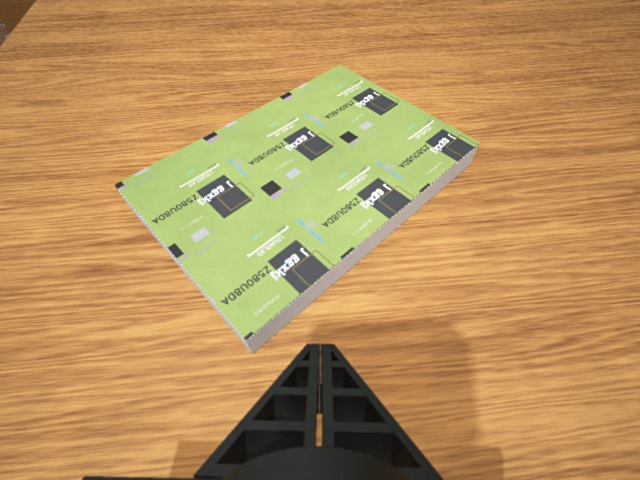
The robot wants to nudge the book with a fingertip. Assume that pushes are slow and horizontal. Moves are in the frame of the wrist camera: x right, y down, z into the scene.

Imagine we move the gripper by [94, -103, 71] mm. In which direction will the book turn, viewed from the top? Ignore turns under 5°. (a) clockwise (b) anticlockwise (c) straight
c

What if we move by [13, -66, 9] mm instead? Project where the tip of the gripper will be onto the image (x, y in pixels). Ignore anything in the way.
[347, 207]

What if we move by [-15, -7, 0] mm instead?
[284, 341]

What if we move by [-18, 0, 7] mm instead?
[280, 352]

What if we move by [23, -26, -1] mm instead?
[374, 297]
